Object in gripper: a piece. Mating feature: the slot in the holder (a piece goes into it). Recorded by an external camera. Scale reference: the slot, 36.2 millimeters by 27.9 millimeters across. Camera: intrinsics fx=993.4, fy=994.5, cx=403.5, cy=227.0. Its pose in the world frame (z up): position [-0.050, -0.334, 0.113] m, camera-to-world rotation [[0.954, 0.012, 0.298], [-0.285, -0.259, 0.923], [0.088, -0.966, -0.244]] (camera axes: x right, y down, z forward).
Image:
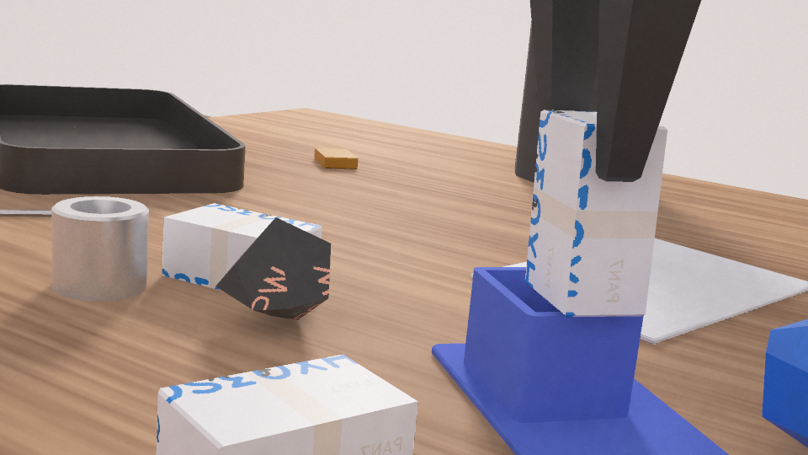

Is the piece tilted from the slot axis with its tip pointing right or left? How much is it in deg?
2 degrees right

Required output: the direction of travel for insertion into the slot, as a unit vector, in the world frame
[0.00, 0.00, -1.00]

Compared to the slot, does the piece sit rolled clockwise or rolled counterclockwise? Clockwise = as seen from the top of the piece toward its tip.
Clockwise

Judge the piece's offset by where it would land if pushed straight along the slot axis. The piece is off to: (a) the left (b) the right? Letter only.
b

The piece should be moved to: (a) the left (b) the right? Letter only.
a
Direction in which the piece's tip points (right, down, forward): [-0.06, 0.97, 0.22]
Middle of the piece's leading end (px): (582, 299)

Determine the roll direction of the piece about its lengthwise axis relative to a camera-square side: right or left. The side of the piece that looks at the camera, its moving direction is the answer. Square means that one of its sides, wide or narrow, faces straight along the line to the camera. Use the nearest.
Right

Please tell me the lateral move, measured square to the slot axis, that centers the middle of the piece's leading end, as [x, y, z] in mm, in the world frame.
[-2.8, 11.2, 0.0]

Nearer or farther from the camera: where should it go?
farther

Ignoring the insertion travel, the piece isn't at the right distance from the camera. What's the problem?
It's too close to the camera.

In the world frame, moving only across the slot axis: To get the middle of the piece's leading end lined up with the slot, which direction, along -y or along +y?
+y
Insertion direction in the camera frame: [-0.09, 0.97, 0.24]
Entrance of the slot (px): (554, 289)

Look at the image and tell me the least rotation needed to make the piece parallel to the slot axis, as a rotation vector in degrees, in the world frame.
[2, 1, 0]

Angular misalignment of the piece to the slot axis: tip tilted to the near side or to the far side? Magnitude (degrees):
1 degree to the near side

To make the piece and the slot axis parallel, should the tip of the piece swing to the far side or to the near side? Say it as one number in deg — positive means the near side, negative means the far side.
-1
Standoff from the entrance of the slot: 0.001 m
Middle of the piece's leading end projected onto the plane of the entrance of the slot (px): (581, 302)
